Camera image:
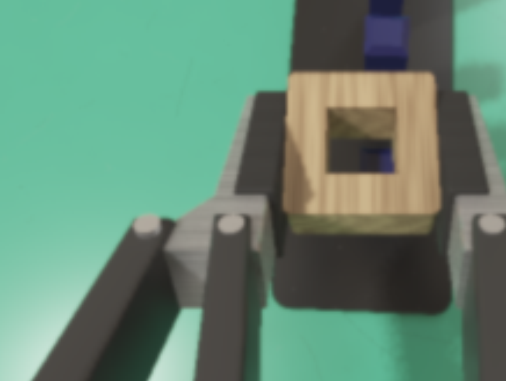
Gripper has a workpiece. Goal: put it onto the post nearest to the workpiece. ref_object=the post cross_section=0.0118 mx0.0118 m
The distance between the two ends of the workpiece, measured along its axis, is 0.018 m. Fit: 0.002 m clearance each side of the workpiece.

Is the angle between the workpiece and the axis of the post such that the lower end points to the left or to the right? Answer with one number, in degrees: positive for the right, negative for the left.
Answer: 0
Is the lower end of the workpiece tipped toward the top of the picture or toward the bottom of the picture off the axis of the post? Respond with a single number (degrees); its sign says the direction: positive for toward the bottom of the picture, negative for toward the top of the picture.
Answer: 5
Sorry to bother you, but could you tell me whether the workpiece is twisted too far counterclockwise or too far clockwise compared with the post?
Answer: Counterclockwise
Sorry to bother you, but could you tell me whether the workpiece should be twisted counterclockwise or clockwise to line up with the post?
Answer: Clockwise
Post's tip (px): [382, 169]
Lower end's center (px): [361, 167]
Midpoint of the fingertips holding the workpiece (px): [361, 124]
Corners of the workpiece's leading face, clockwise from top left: [296, 106], [426, 106], [431, 234], [291, 234]
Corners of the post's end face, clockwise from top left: [367, 153], [398, 154], [397, 184], [366, 183]
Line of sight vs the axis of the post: 15°
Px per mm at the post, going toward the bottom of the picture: 3.9
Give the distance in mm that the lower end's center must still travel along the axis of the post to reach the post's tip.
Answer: Can't tell exactly from nearly end-on: roughly 1 to 18 mm. A look from the side would settle it.
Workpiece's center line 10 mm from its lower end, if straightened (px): [361, 156]
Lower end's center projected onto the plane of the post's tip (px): [361, 171]
